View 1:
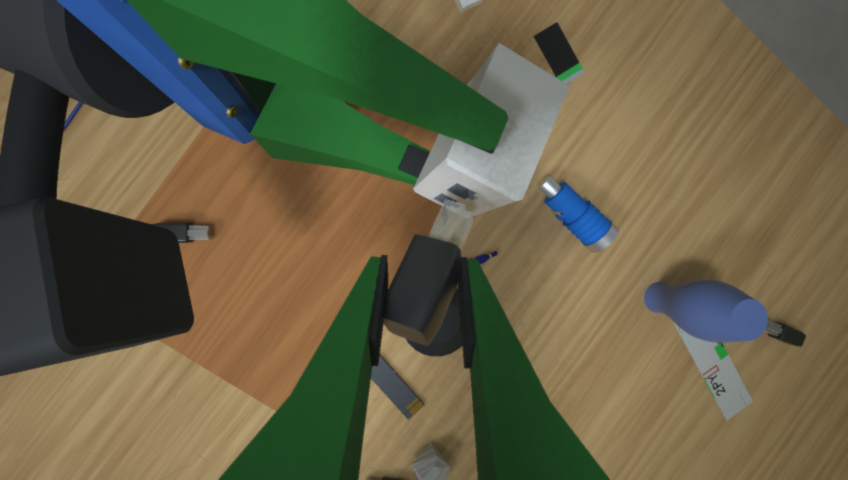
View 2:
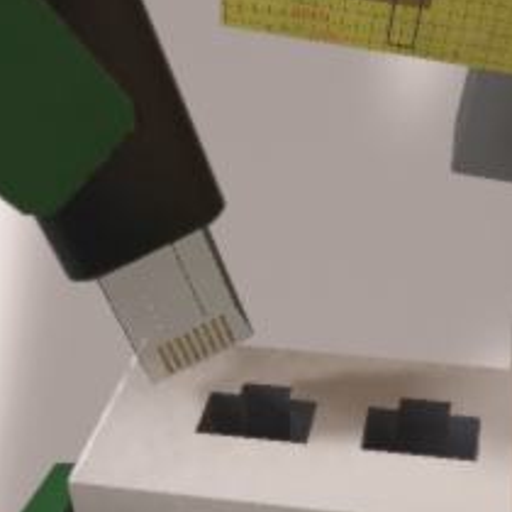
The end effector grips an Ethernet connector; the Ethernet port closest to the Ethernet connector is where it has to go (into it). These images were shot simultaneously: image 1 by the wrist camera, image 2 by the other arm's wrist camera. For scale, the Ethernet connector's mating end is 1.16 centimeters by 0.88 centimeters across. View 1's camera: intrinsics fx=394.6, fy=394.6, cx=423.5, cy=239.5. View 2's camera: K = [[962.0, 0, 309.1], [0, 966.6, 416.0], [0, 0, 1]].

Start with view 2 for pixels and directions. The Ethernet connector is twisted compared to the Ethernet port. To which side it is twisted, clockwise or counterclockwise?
Counterclockwise
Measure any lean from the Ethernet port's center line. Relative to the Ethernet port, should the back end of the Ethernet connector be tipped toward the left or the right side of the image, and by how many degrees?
Toward the right side, 16.8 degrees
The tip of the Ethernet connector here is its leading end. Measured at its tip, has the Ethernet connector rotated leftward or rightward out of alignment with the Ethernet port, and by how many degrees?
Rightward, 16.8°
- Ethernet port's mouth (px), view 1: [460, 191]
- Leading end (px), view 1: [456, 212]
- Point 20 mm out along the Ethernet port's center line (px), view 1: [437, 245]
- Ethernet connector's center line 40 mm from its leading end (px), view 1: [406, 327]
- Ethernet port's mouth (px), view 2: [257, 417]
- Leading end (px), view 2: [196, 346]
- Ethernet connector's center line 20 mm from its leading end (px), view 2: [115, 178]
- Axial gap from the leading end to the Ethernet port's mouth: 9 mm
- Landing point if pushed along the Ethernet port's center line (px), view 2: [202, 411]
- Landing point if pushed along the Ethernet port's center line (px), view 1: [467, 188]
